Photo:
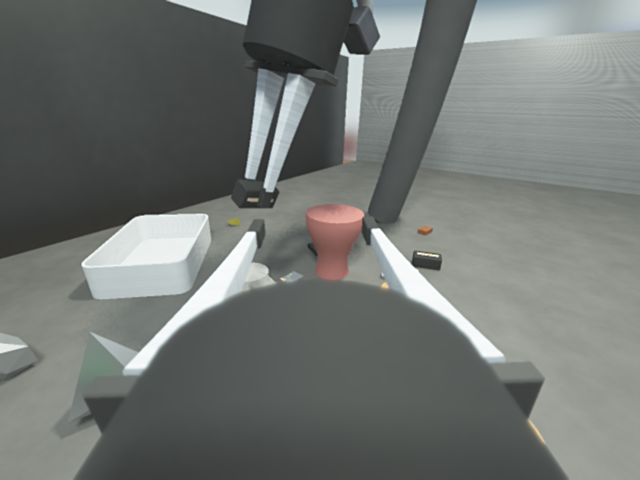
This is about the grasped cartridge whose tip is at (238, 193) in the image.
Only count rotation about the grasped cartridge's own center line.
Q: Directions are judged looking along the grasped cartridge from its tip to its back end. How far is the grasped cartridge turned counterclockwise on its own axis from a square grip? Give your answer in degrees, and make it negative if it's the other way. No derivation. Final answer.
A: -13
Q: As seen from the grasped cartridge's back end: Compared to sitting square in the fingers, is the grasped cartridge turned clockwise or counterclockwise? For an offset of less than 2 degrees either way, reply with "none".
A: counterclockwise
